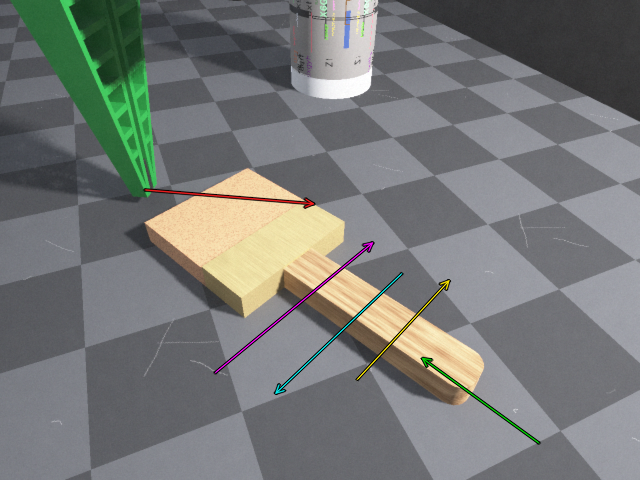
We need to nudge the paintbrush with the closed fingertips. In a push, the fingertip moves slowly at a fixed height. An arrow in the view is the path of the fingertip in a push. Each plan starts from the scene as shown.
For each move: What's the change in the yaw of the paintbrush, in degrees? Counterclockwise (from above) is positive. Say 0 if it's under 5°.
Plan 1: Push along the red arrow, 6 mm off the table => -28
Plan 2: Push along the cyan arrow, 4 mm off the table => -40
